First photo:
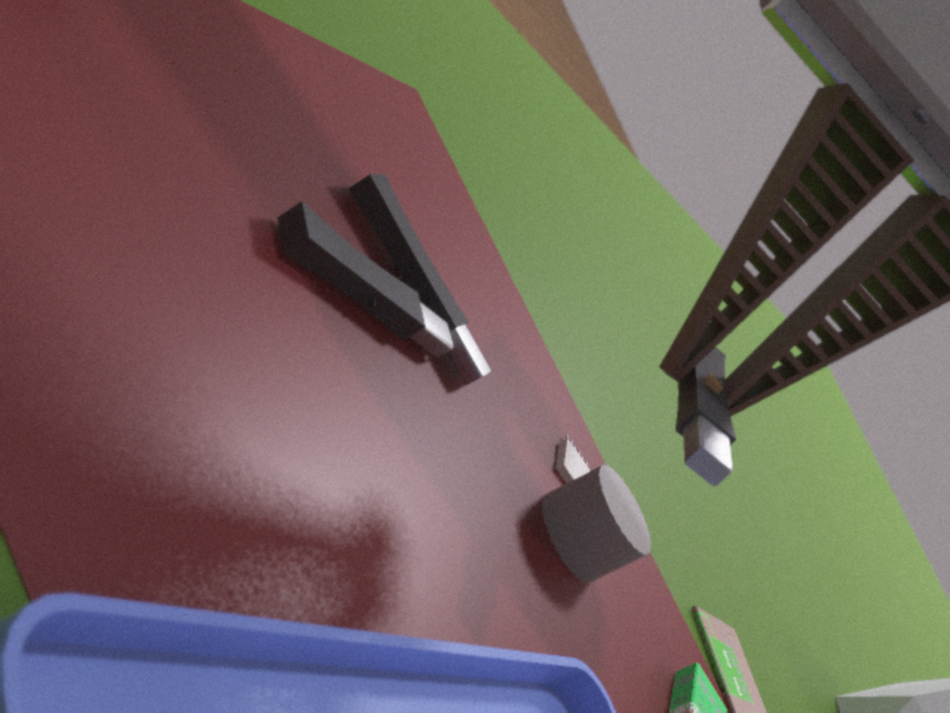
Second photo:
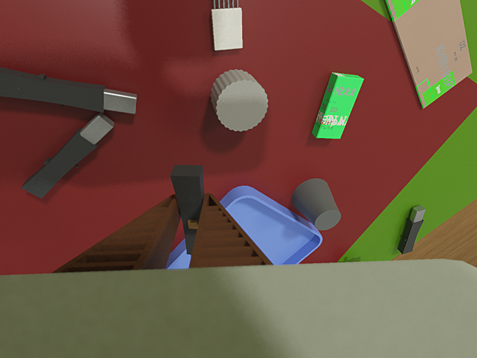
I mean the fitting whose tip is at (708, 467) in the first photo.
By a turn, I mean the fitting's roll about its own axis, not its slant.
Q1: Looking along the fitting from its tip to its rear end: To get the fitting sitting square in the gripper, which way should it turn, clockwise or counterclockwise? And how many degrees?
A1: 7 degrees clockwise
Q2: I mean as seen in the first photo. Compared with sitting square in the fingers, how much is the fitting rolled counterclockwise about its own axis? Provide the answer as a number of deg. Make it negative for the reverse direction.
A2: 7
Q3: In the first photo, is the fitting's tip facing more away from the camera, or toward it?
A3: Toward
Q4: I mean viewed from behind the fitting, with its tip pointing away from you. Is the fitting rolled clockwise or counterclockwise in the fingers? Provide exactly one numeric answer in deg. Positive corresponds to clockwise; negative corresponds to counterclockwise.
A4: 7
